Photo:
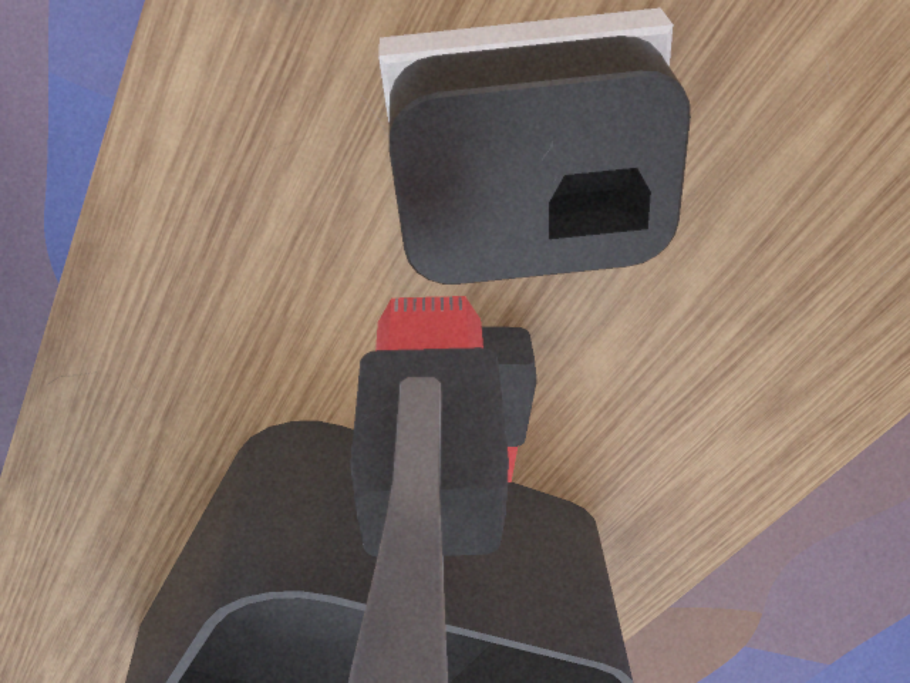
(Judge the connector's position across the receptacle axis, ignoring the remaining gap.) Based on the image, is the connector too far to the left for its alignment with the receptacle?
Yes
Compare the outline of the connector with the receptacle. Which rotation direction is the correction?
Counterclockwise
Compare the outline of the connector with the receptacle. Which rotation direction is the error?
Clockwise
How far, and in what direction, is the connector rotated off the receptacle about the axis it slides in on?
4 degrees clockwise
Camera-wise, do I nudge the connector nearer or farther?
nearer
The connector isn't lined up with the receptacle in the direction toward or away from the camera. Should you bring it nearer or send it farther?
Nearer
